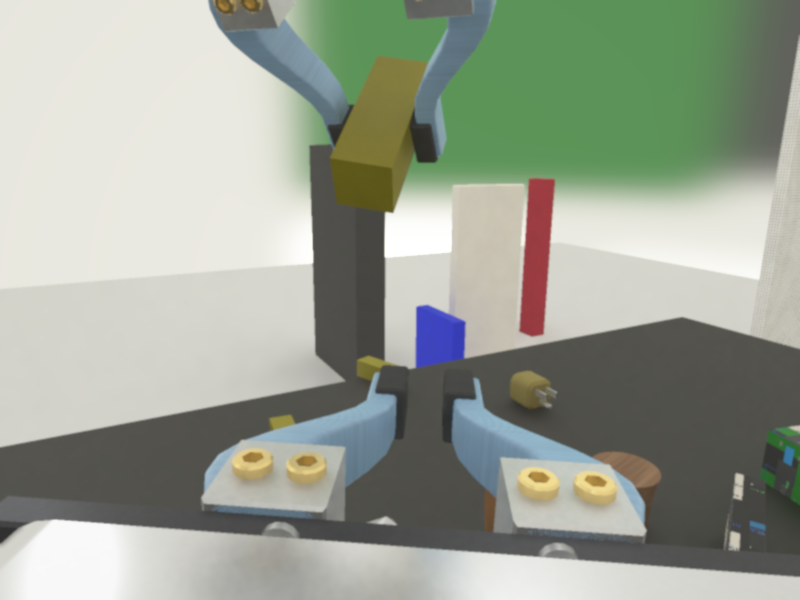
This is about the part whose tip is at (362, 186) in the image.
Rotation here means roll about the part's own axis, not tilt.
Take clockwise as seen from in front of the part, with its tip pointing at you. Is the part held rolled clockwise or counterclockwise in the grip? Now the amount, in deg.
Clockwise, 11°

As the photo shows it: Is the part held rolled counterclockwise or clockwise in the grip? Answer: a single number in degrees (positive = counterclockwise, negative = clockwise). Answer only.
-11

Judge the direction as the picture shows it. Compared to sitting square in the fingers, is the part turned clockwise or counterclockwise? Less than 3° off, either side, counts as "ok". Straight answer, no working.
Clockwise

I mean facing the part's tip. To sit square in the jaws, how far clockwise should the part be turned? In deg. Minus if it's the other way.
-11
